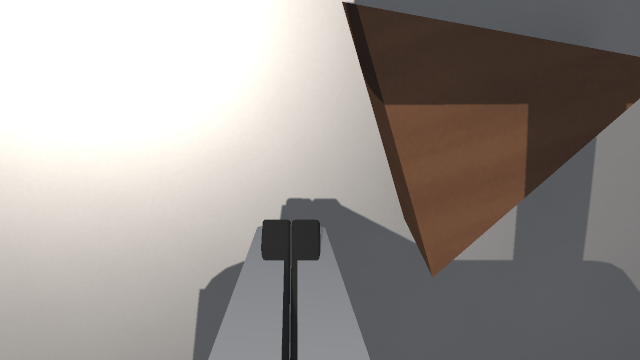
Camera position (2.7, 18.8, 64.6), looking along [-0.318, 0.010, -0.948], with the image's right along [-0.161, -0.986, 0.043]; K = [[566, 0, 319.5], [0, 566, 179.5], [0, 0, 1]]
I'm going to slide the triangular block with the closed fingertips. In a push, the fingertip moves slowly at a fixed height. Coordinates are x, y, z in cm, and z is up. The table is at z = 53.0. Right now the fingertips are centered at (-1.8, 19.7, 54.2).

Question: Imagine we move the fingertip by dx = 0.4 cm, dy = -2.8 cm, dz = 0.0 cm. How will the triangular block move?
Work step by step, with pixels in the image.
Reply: The push goes from (291, 231) to (429, 189).
In the image, it goes mostly right.
The center of mass is at (465, 107).
The push's line passes below the center of mass.
Pushing right, below the center of mass, turns it counterclockwise.
Answer: It slides, and turns counterclockwise by about 20° (seen from above).

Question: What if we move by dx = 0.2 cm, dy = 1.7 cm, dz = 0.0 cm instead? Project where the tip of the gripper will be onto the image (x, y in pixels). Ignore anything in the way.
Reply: (207, 237)
